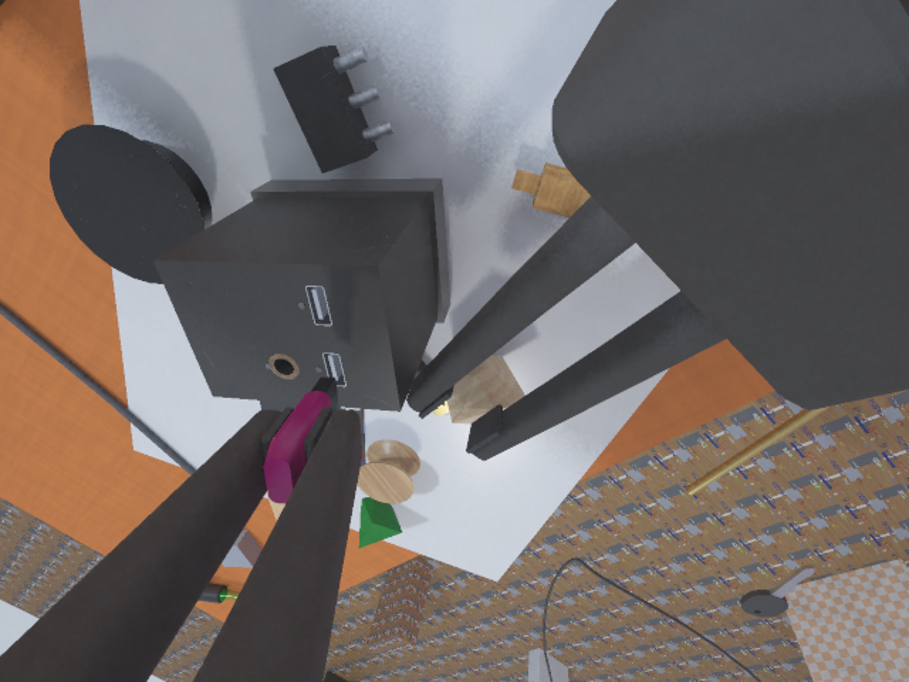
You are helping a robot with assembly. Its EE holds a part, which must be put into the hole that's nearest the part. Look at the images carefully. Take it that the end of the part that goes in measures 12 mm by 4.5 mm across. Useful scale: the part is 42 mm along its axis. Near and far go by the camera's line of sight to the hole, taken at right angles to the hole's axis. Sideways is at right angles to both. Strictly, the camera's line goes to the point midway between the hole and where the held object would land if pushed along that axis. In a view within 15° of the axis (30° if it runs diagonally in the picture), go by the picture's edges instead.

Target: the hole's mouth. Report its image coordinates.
[334, 370]
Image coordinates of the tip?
[330, 395]
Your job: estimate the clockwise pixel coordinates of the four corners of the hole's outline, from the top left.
[323, 353], [338, 354], [345, 386], [331, 385]
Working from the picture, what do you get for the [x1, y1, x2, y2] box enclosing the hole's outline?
[323, 353, 345, 386]
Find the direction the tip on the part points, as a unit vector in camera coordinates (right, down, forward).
[0.00, -0.31, 0.95]
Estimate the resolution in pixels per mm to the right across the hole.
3.2
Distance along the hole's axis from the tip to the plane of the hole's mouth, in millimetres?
13.0 mm
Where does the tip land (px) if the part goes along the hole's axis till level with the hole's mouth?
[346, 369]
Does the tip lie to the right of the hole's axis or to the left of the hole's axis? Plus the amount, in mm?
Right, 2.8 mm
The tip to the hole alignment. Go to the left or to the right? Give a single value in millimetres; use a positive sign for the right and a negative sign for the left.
-2.8
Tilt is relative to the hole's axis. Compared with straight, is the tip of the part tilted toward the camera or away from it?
The tip is tilted 19° away from the camera.
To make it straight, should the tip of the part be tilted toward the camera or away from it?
The tip should be tilted 19° toward the camera.
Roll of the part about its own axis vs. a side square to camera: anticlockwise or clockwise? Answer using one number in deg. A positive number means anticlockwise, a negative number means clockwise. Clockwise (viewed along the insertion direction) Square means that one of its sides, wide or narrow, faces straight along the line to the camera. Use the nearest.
33
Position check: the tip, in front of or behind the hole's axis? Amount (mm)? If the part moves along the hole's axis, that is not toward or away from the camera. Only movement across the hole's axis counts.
In front, 2.9 mm
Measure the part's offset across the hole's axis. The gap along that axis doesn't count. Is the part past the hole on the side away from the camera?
No
